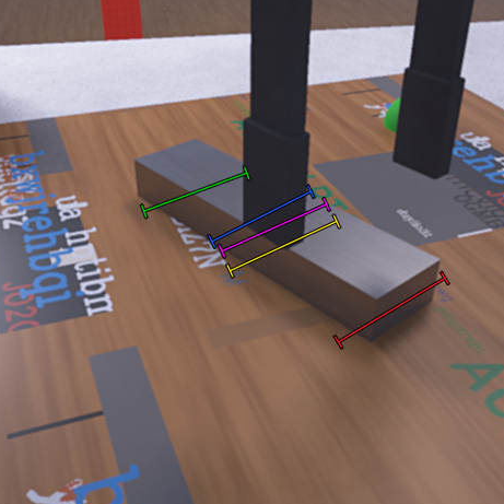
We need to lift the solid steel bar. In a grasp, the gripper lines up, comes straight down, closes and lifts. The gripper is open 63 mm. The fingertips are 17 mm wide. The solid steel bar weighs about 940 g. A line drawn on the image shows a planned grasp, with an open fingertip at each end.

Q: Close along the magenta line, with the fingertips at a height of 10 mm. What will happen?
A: It's held firmly, and lifts cleanly.
